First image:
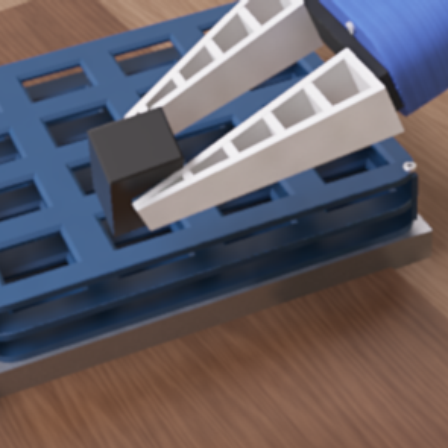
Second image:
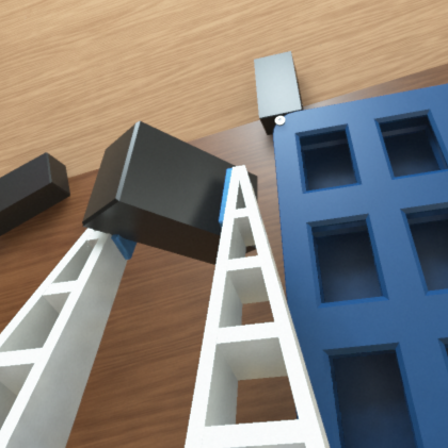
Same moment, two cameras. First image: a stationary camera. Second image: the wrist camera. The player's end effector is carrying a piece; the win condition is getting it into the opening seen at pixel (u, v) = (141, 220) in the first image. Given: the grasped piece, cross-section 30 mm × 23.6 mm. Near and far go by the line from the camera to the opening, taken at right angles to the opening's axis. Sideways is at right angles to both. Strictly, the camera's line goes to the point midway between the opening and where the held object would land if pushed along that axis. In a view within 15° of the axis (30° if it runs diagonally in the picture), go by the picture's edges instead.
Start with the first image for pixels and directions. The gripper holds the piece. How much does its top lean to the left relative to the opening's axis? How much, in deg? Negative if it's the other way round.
-3
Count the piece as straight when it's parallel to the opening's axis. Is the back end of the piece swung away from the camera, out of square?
No
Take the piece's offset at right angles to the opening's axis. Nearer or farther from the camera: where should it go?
farther
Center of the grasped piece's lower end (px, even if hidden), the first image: [137, 201]
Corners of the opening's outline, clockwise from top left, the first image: [98, 214], [165, 194], [185, 225], [116, 247]
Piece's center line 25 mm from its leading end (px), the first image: [136, 177]
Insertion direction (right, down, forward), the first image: [0.07, 0.72, 0.69]
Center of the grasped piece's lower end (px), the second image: [239, 220]
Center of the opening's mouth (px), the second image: [344, 258]
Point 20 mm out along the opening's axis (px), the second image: [340, 245]
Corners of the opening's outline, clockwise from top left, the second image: [310, 225], [365, 218], [383, 295], [320, 302]
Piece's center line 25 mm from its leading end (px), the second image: [190, 201]
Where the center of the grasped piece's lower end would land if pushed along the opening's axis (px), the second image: [262, 247]
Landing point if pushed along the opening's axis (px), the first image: [149, 273]
